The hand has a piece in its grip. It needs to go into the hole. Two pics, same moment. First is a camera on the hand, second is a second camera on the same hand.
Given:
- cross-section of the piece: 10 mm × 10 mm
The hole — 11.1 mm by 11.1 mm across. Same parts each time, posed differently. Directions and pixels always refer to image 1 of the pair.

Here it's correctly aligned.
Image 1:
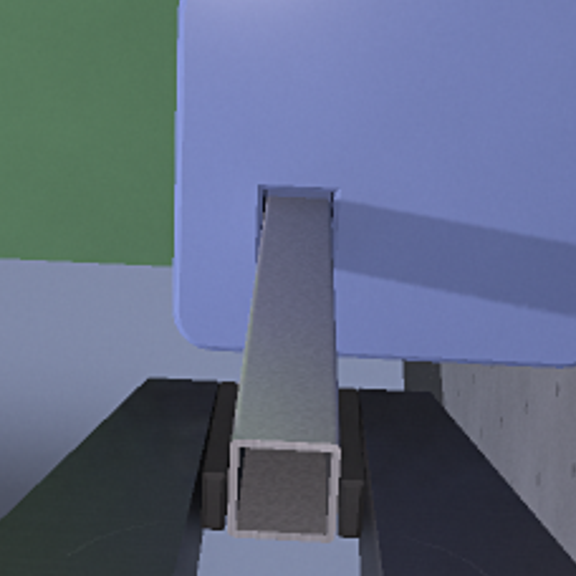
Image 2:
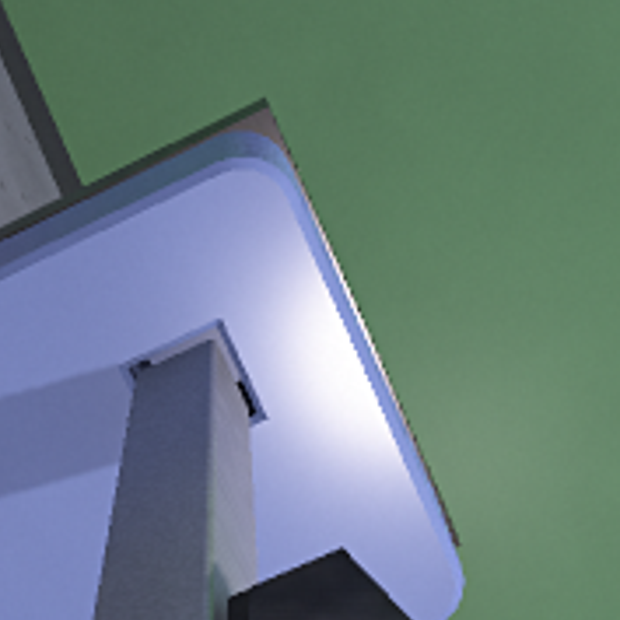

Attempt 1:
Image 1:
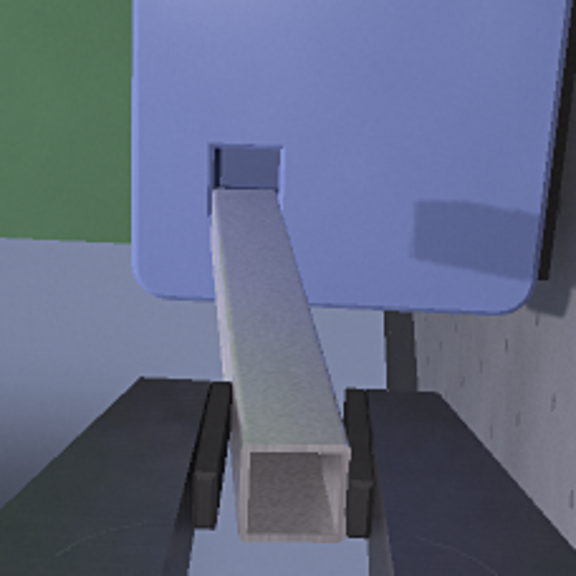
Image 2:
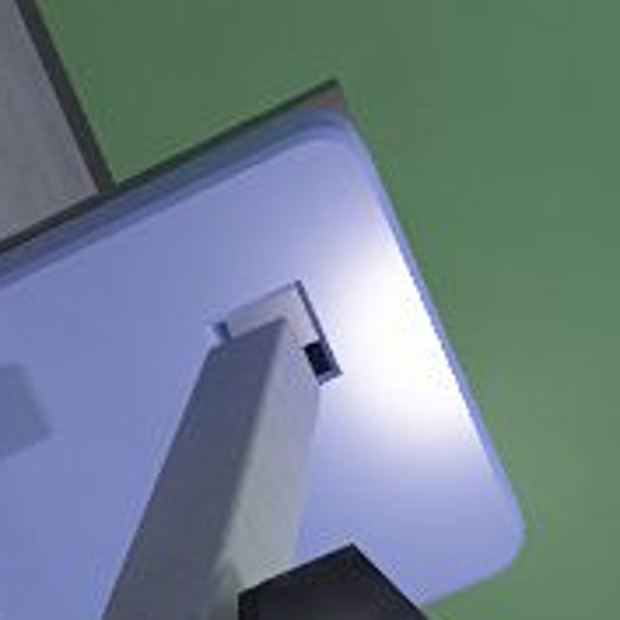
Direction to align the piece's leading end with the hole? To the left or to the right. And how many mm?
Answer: 1 mm left

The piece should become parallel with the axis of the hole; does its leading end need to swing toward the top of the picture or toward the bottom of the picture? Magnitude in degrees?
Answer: 0°

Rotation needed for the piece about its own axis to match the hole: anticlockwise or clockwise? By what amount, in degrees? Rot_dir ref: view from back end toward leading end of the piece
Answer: 0°

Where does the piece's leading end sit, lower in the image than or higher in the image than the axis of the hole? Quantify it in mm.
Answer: 2 mm lower
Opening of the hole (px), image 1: [245, 182]
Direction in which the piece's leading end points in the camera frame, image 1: [-0.03, -0.39, 0.92]
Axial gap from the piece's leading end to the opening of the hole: 18 mm

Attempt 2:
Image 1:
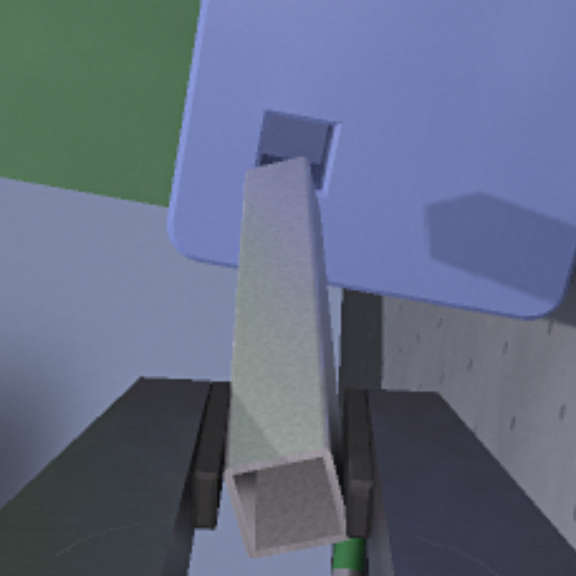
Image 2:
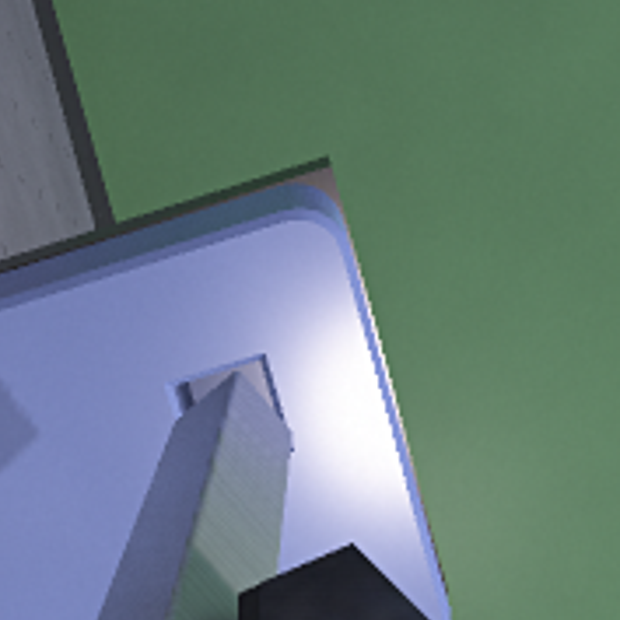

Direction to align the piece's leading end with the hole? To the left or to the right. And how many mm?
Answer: 2 mm right

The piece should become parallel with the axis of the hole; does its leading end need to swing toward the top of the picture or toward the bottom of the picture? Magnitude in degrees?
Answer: 3° down

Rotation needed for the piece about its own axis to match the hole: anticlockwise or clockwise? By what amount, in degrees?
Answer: 24° clockwise

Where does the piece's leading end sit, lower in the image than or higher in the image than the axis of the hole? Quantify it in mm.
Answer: 2 mm lower
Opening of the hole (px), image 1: [295, 154]
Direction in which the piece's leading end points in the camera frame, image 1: [0.04, -0.44, 0.90]
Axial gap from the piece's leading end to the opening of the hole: 17 mm

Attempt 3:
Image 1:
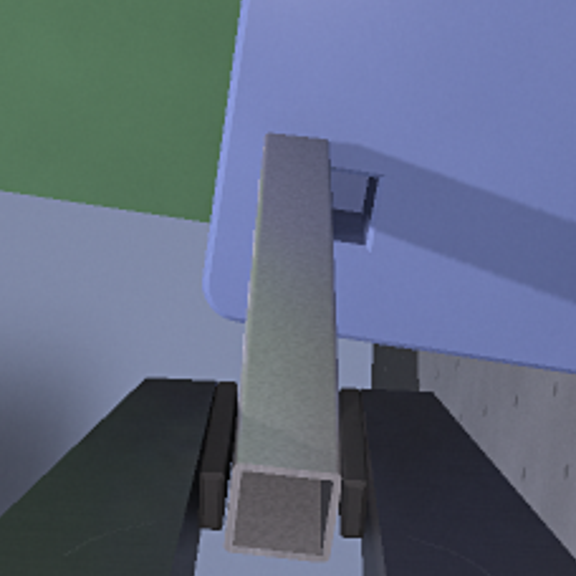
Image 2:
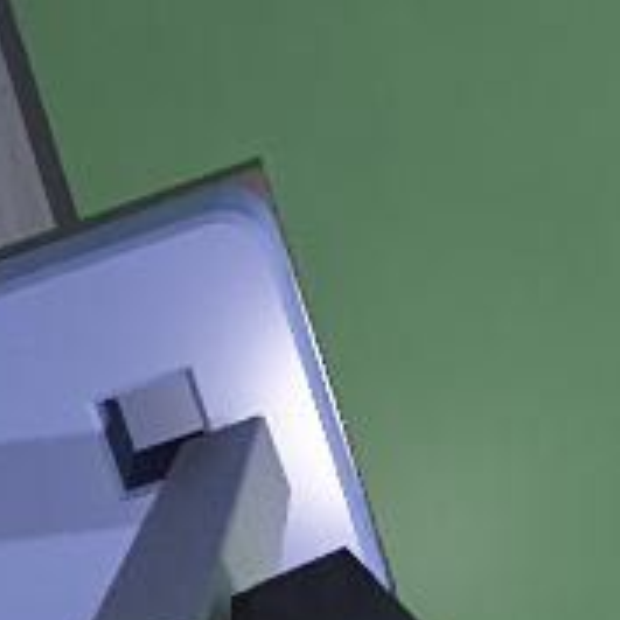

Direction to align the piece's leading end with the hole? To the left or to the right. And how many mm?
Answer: 7 mm right

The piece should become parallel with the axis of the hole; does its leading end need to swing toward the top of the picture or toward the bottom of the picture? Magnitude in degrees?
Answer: 6° down

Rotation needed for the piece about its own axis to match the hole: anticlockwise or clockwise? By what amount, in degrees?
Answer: 2° clockwise

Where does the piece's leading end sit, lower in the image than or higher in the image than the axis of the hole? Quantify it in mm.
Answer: 7 mm higher
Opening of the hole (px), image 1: [337, 208]
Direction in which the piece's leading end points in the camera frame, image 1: [0.06, -0.49, 0.87]
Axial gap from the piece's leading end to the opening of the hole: 3 mm

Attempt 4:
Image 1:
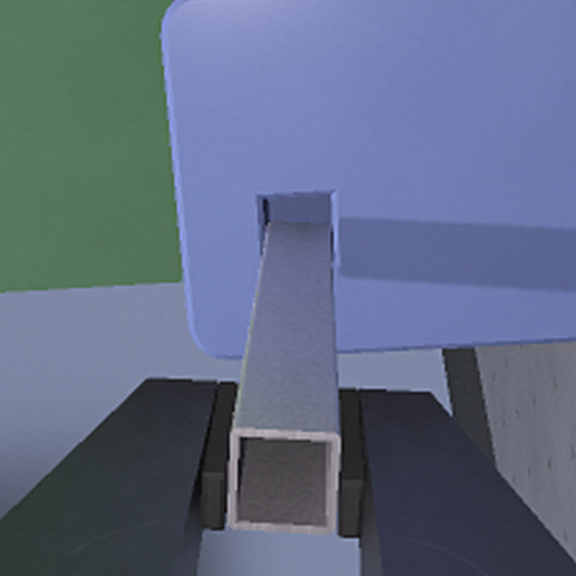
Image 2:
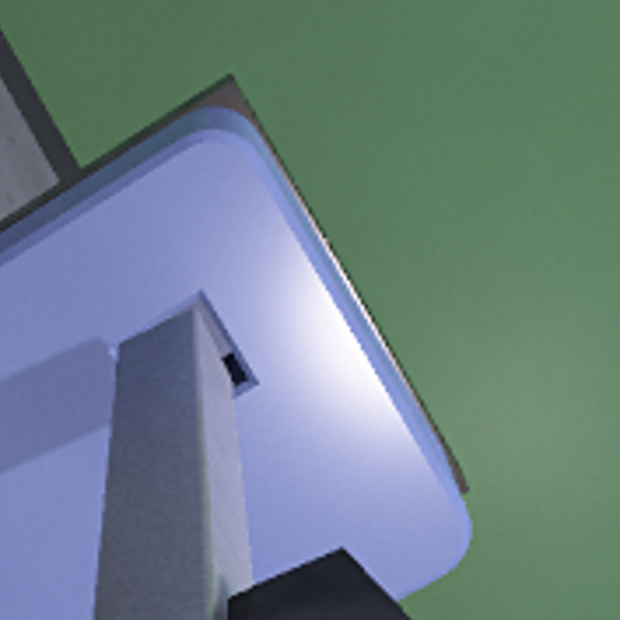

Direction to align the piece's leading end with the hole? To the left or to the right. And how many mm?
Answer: 0 mm

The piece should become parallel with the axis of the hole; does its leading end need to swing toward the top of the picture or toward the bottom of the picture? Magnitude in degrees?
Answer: 3° up

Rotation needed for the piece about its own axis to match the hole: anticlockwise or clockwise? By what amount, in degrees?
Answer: 6° anticlockwise

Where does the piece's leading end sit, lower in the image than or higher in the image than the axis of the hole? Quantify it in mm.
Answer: 2 mm lower
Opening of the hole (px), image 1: [298, 231]
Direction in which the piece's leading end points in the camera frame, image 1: [0.07, -0.32, 0.94]
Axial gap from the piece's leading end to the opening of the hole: 7 mm
